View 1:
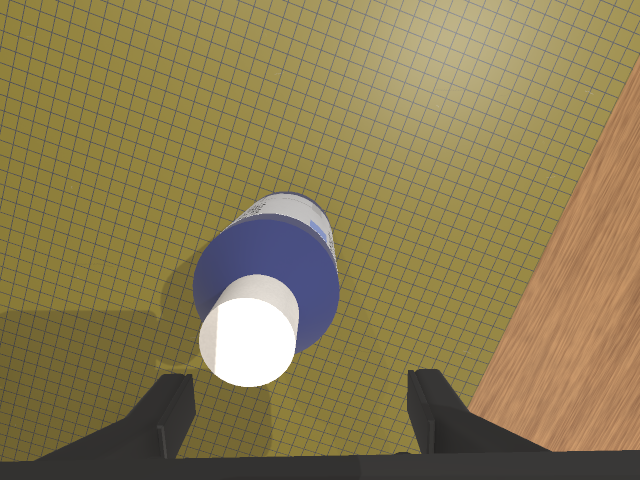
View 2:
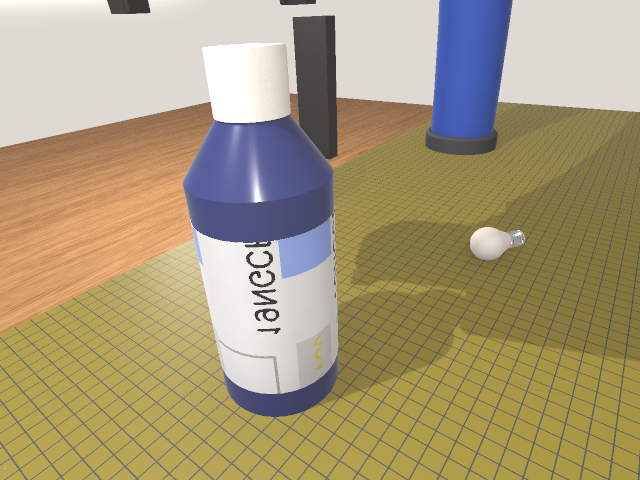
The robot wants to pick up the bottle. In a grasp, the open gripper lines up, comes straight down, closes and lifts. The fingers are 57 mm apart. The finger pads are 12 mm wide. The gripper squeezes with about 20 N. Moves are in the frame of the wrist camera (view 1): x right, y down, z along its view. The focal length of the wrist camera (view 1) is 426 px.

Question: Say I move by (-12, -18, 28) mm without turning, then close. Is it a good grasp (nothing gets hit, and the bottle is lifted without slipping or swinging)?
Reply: Yes

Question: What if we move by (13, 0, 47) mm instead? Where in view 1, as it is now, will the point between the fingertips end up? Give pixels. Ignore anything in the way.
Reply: (340, 347)

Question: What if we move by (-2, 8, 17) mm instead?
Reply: (296, 397)

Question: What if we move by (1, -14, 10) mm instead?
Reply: (305, 330)

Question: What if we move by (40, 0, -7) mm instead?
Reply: (456, 400)

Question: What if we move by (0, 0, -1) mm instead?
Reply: (300, 393)

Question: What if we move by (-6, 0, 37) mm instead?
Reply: (288, 354)

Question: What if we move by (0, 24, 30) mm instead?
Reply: (304, 432)

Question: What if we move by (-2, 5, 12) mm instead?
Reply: (294, 392)
